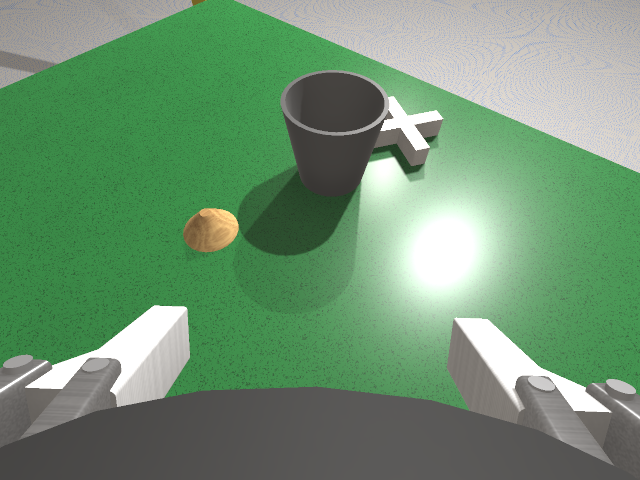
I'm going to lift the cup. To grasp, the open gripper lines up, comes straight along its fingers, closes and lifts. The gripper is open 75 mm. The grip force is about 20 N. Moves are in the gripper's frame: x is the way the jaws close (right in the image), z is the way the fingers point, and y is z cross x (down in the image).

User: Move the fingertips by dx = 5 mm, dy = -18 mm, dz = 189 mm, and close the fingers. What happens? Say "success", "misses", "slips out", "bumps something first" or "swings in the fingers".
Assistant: misses

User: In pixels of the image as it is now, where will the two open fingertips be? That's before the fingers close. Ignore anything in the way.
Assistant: (282, 190) and (380, 193)

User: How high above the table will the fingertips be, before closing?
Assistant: 33 mm
